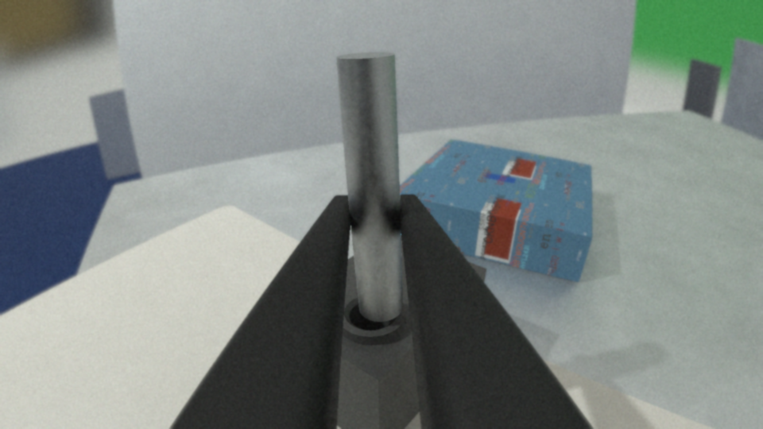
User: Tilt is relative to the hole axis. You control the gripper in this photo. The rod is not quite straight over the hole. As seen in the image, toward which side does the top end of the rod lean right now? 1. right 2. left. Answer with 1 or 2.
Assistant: 2
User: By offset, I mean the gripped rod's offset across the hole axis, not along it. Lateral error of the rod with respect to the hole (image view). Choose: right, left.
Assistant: Right
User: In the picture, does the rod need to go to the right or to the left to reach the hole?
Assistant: It needs to go to the left.
